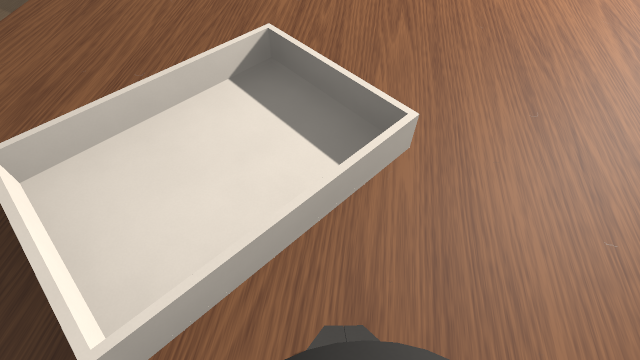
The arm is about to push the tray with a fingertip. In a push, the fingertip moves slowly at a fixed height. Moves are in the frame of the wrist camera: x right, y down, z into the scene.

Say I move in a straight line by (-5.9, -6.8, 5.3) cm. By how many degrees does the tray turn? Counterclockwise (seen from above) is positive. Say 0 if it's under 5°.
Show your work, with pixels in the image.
The push goes from (343, 333) to (223, 158).
In the image, it goes mostly up.
The center of mass is at (218, 157).
The push's line passes through the center of mass.
Pushing up, through the center of mass, slides it with almost no turn.
Answer: 0

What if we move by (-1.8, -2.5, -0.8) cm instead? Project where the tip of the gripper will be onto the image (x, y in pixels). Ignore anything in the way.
(294, 272)
